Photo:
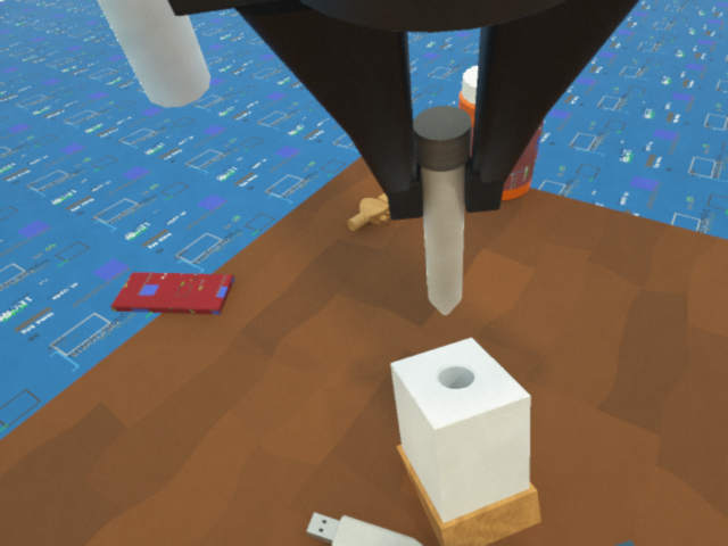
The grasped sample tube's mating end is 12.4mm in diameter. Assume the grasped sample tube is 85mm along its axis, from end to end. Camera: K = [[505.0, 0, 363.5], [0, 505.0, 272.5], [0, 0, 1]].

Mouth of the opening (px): (456, 375)
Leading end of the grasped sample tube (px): (445, 311)
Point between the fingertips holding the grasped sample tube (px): (443, 205)
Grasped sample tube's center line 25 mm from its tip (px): (444, 270)
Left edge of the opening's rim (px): (437, 376)
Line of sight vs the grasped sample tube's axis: 35°
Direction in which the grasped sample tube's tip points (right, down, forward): [0.13, 0.63, 0.77]
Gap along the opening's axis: 29.8 mm
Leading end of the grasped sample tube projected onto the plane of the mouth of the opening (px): (449, 373)
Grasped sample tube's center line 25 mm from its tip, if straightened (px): (440, 252)

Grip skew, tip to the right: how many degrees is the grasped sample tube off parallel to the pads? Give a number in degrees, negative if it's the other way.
0

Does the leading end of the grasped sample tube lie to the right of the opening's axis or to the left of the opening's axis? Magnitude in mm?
Left, 2.4 mm

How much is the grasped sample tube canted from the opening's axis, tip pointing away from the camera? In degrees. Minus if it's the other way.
24

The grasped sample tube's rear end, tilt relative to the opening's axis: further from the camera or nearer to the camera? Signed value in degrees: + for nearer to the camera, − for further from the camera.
24

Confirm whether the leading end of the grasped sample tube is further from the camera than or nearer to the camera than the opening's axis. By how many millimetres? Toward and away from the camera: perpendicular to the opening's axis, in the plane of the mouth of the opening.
Further, 1.2 mm

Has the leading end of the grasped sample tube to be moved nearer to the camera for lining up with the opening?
Yes
